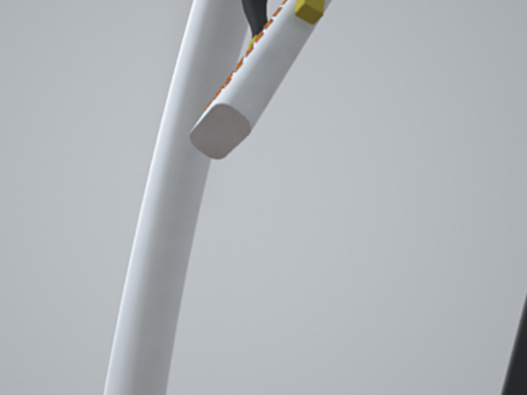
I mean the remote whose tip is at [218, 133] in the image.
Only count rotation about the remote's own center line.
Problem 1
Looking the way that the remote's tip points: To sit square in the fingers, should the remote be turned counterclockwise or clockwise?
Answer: counterclockwise
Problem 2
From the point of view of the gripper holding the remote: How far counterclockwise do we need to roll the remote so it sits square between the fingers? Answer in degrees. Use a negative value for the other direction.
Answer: 1.7
